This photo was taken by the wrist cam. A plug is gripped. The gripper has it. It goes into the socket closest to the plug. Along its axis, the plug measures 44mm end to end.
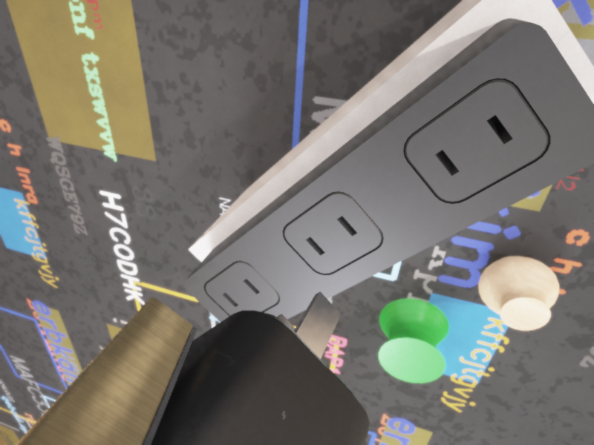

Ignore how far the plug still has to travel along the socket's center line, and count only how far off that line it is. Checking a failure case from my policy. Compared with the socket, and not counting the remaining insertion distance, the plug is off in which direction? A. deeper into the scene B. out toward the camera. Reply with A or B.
B

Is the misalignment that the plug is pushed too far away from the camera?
No

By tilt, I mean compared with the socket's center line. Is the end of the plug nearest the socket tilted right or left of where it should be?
right

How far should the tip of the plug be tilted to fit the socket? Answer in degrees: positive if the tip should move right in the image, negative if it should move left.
-6.2°

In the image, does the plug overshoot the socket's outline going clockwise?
No.

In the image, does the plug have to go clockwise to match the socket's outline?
Yes.

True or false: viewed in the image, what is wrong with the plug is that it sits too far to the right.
True
